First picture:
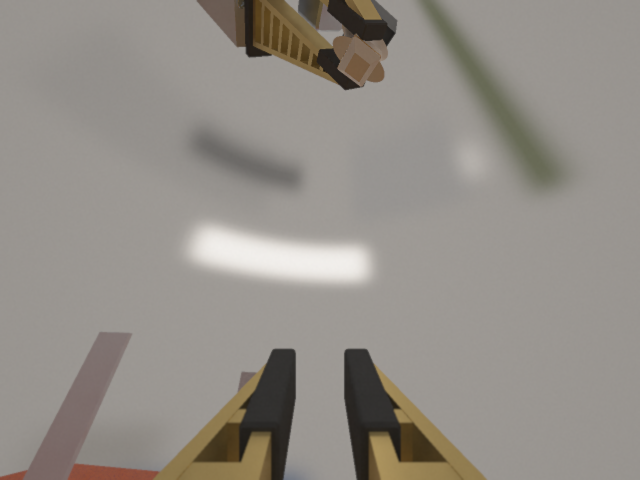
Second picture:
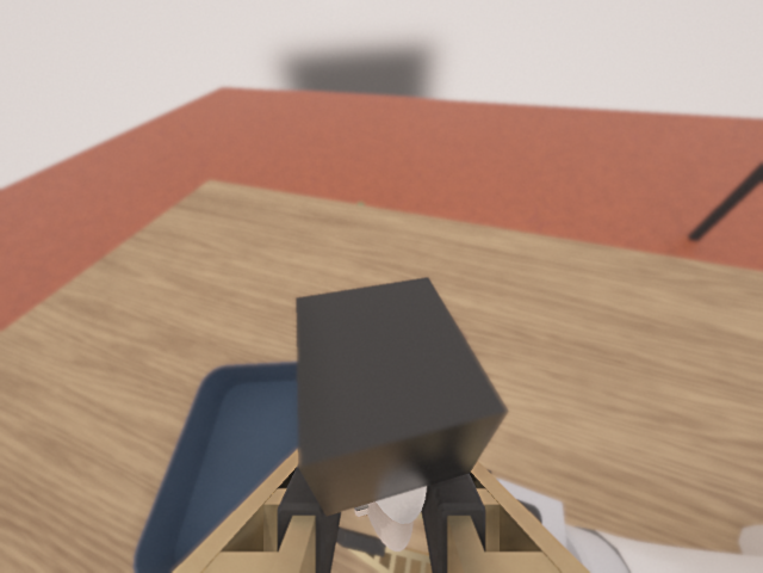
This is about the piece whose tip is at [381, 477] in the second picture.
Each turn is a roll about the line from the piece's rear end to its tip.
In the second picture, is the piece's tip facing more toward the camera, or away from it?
Away
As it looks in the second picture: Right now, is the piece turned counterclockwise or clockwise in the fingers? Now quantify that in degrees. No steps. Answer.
14° counterclockwise
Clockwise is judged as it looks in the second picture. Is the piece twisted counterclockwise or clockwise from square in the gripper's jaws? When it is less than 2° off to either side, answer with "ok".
Counterclockwise
